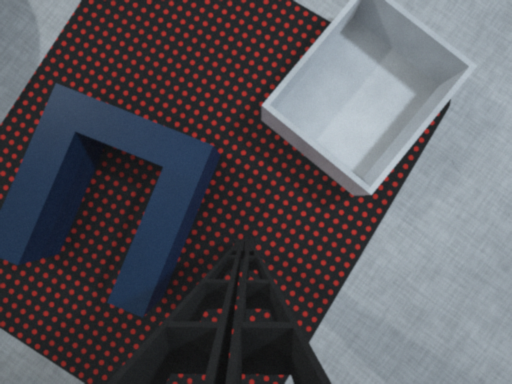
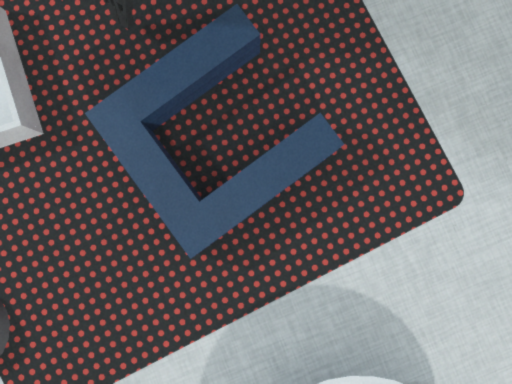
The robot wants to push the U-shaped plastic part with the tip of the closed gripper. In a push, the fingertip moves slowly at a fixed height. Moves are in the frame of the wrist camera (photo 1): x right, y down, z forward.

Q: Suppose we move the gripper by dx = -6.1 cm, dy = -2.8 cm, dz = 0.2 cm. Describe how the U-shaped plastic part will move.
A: It slides along with almost no turn.

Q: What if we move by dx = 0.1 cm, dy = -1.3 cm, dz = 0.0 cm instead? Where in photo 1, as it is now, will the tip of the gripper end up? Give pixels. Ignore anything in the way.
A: (246, 226)

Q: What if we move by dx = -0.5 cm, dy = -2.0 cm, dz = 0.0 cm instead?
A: (238, 216)

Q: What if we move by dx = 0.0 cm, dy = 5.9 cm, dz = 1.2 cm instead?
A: (245, 312)

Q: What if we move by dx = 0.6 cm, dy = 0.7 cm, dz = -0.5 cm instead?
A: (252, 253)

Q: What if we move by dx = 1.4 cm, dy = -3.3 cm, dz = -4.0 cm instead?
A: (265, 202)
